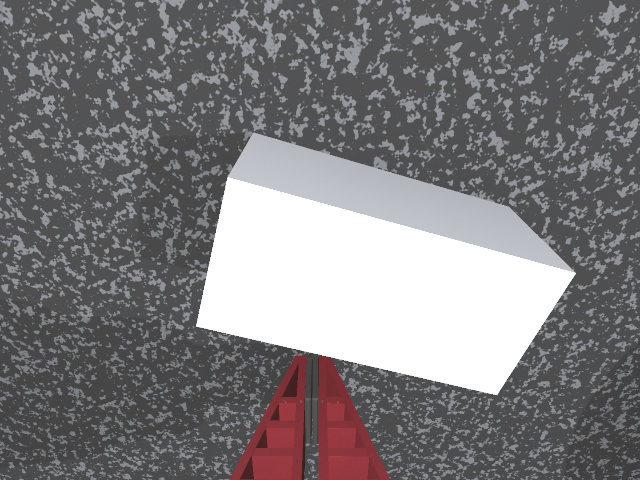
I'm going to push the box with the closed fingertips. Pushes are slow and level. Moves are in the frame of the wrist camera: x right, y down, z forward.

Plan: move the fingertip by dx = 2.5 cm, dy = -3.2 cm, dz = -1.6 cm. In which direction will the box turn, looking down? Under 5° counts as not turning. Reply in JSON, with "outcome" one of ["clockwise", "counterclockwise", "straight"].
{"outcome": "counterclockwise"}
